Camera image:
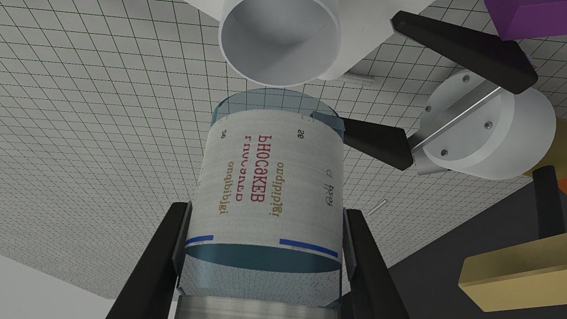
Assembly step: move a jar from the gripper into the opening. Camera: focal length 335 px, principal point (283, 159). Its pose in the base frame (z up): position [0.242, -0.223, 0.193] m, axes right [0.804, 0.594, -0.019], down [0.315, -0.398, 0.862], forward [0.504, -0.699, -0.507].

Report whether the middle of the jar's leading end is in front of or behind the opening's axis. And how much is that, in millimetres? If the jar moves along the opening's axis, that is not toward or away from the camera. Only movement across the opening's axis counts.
Behind, 4 mm
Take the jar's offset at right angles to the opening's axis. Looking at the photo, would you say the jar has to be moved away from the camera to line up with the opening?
No
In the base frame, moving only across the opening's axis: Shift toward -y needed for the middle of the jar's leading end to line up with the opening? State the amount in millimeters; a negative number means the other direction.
-3
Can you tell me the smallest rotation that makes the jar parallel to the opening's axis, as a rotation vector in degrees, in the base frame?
[-6, 0, 0]
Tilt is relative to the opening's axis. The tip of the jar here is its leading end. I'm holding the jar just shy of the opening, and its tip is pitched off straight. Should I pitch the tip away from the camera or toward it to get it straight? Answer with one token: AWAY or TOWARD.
AWAY
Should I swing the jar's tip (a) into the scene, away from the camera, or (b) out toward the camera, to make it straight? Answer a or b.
a
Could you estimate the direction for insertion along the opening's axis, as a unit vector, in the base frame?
[0.00, 0.00, -1.00]
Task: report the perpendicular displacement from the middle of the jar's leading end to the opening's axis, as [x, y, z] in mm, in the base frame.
[-2.8, 2.8, 0.0]
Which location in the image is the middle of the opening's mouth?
(279, 45)
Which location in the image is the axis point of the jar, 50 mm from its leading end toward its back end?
(265, 242)
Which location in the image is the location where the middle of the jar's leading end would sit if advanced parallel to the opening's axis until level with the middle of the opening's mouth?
(280, 51)
